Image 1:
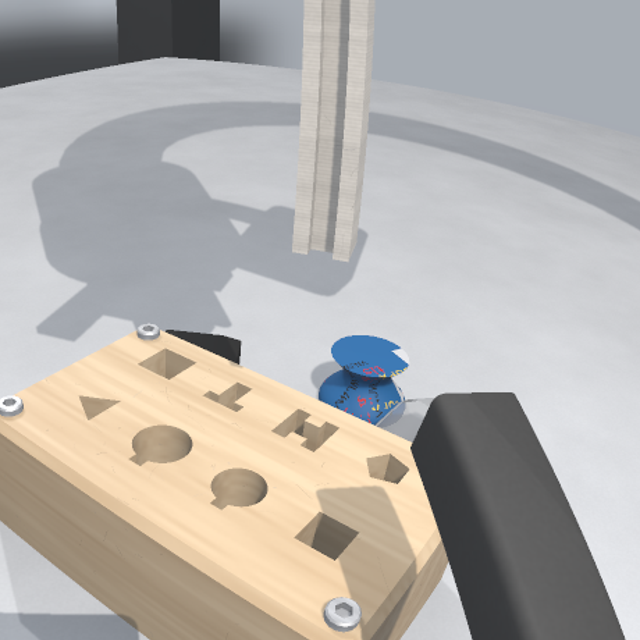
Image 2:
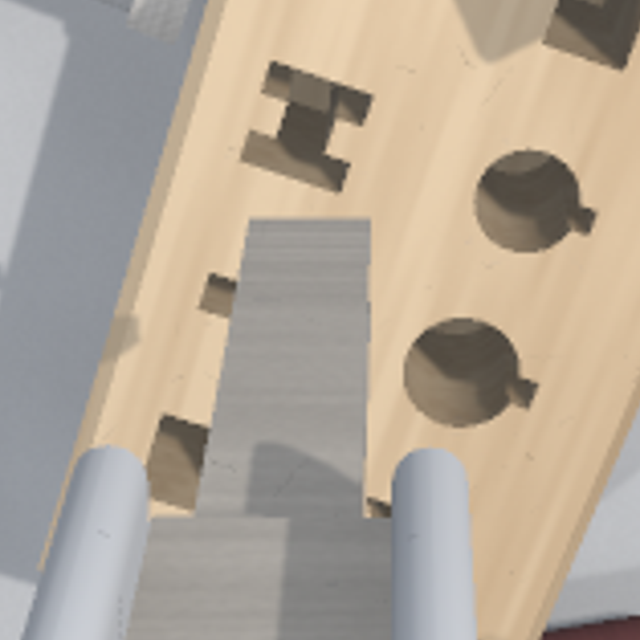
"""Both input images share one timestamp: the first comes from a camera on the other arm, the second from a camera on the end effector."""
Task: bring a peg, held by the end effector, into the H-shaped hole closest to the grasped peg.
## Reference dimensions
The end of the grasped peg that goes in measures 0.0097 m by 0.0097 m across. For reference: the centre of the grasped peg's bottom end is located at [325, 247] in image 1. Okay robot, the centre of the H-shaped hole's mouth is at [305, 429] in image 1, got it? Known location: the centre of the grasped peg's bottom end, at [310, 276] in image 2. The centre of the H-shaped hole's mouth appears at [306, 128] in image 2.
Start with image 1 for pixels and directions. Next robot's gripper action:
Roll the peg 19 deg clockwise, as seen from its rear end. Shift the peg 0.8 mm to the right and 1.8 mm away from the viewer. Then guide it straight in.
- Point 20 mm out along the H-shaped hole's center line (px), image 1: [318, 344]
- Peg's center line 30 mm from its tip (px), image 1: [338, 73]
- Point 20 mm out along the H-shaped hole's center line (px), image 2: [297, 192]
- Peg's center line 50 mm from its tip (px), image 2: [281, 553]
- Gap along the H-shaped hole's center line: 40.4 mm
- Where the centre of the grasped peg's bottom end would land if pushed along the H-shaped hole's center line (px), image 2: [325, 133]
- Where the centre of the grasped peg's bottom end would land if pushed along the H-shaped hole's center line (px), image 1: [301, 434]
